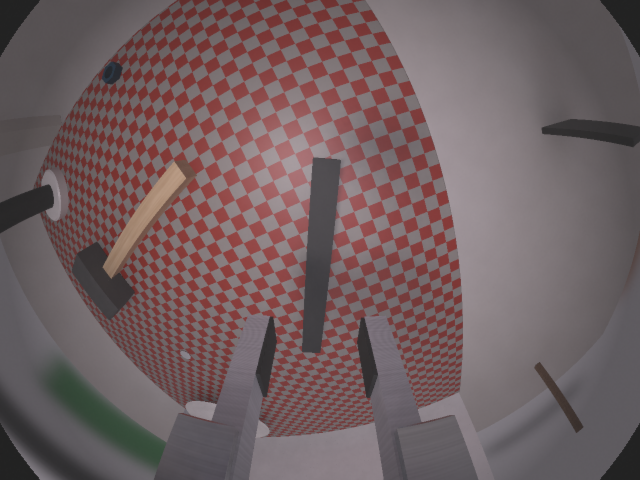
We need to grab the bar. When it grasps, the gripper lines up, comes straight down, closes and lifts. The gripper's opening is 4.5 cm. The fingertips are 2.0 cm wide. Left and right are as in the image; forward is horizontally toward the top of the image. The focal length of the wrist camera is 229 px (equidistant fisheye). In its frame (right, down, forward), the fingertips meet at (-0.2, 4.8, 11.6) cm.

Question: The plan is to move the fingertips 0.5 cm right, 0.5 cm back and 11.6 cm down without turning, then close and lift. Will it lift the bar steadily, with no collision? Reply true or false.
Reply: true
